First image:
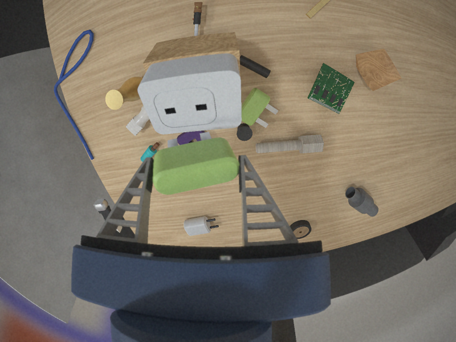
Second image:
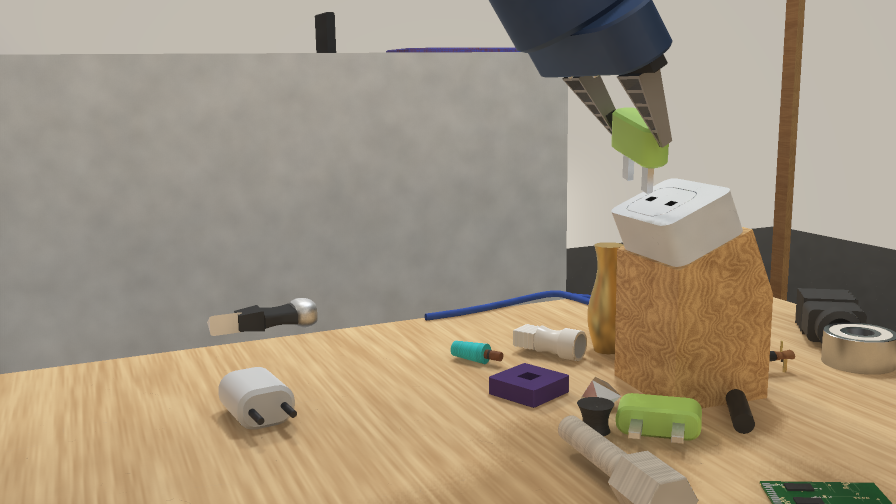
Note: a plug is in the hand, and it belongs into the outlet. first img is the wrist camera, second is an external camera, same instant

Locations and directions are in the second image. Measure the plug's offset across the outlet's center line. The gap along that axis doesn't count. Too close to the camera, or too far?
Too close.
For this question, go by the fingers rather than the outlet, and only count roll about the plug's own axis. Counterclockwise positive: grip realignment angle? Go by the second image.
-2°
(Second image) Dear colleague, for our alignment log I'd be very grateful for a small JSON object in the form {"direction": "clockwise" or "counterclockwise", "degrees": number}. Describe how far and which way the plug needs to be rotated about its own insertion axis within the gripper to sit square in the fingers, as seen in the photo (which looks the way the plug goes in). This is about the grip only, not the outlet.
{"direction": "clockwise", "degrees": 2}
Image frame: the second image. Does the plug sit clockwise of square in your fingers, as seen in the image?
No
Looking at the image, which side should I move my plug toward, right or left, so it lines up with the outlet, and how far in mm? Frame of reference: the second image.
Right, 10.1 mm
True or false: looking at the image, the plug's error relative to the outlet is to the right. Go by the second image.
False
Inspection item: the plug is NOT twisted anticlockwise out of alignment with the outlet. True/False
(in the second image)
True
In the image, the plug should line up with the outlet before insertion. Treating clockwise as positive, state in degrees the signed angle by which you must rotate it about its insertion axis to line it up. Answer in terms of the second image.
-3°
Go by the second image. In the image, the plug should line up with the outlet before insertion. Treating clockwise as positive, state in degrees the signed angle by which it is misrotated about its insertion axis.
+3°
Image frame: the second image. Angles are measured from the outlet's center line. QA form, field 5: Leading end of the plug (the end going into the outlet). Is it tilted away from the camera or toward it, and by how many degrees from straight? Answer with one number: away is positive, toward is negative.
6°
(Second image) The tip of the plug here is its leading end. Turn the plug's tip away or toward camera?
toward
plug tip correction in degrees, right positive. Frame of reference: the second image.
20
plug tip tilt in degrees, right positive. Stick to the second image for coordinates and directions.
-20
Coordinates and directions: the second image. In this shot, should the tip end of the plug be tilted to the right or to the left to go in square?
It should be tilted to the right.
